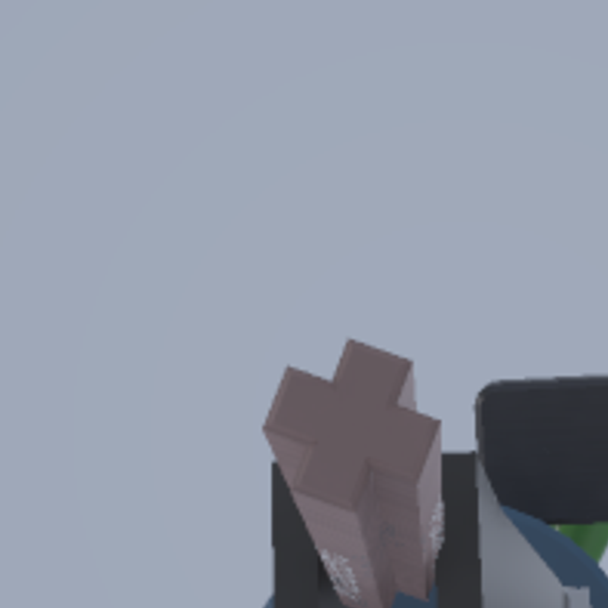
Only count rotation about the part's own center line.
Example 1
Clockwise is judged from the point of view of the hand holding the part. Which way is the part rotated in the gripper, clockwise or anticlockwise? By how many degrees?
Anticlockwise, 22.5 degrees
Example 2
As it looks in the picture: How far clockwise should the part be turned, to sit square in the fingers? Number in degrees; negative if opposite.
-22.5
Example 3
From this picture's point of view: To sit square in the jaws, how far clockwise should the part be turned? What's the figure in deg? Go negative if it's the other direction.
-22.5
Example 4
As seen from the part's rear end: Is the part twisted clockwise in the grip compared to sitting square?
No
